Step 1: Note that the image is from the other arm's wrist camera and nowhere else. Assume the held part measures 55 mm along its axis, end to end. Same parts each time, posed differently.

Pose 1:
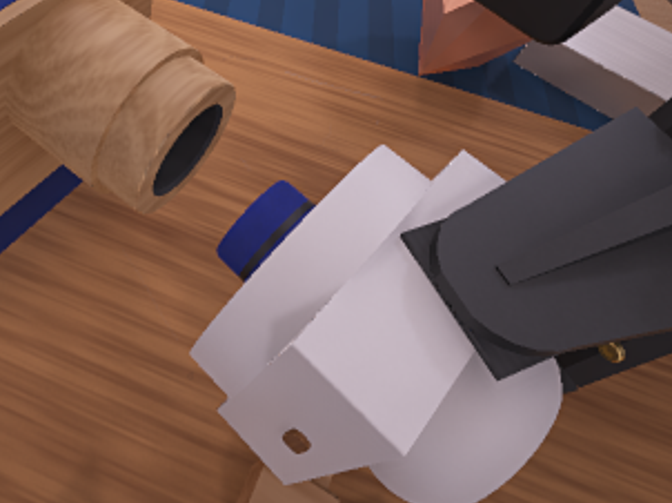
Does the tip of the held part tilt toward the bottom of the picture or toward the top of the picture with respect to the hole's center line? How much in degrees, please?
Up, 6.3 degrees
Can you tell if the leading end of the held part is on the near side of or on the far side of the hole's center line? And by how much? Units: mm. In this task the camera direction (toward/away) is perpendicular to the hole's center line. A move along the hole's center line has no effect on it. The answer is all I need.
Near side, 2 mm
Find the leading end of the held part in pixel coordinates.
[250, 216]
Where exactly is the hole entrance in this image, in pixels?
[188, 151]

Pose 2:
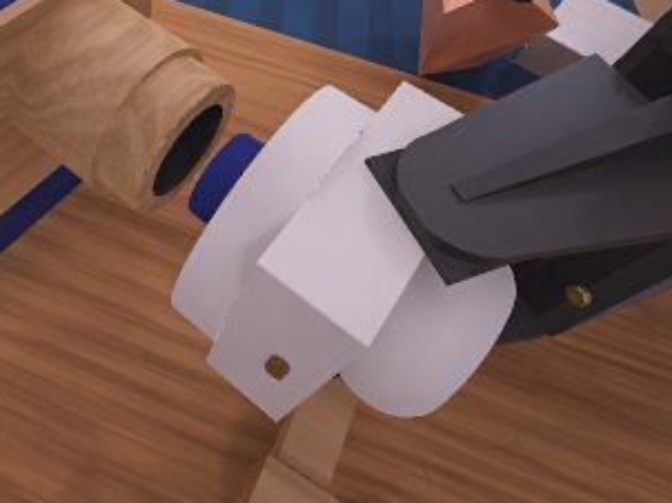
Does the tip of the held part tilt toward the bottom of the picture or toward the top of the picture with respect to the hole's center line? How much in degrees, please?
0.0 degrees
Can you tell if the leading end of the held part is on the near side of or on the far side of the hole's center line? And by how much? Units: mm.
0 mm
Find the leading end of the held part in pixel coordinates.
[217, 171]
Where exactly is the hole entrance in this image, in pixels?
[188, 151]
